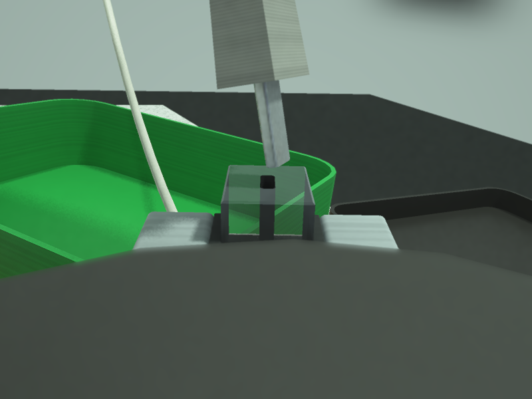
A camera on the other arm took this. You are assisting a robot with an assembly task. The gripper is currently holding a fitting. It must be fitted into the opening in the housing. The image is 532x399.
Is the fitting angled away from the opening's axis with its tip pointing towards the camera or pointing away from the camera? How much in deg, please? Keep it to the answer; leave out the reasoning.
towards, 8 deg

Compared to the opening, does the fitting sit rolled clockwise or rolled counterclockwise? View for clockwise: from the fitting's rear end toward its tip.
clockwise

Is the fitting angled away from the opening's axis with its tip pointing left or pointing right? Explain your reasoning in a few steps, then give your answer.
Tip at (278, 163)
20 mm back along its center line: (262, 53)
If it were straight, that would be at (282, 52)
The difference has a component of 19.8 px left
At about 5.73 px/mm, that's 19.8 / 5.73 = 3.5 mm
Its rear end leans asin(3.5 / 20) = 10° that way, so its tip points right
=> right

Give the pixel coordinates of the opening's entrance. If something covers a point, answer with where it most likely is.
(267, 181)

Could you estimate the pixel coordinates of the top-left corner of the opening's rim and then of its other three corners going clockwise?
(260, 175), (274, 175), (275, 189), (260, 188)

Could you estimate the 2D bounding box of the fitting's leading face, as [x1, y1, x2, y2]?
[265, 159, 291, 168]

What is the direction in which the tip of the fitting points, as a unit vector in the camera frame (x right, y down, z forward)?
[0.15, 0.96, 0.23]

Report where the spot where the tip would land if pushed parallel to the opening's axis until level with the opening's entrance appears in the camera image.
(278, 182)
